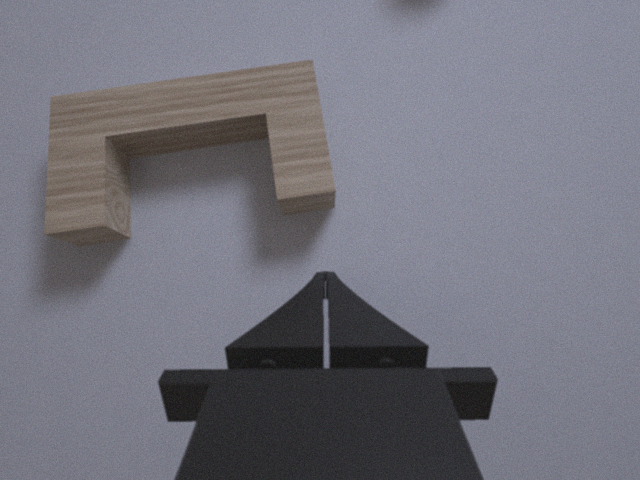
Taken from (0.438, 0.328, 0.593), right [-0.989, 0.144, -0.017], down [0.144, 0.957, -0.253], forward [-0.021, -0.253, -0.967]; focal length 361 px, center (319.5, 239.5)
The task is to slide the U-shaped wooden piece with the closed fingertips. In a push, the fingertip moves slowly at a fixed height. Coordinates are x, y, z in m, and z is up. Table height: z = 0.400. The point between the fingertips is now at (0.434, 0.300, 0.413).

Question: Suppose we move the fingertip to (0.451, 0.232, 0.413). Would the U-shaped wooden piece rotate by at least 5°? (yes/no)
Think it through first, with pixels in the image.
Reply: The push goes from (325, 276) to (277, 159).
In the image, it goes mostly up.
The center of mass is at (194, 139).
The push's line passes right of the center of mass.
Pushing up, right of the center of mass, turns it counterclockwise.
Answer: yes

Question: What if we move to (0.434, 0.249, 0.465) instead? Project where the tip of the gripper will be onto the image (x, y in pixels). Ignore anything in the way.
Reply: (306, 130)

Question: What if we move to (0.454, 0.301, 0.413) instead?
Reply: (286, 284)

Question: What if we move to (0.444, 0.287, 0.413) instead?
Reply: (301, 254)
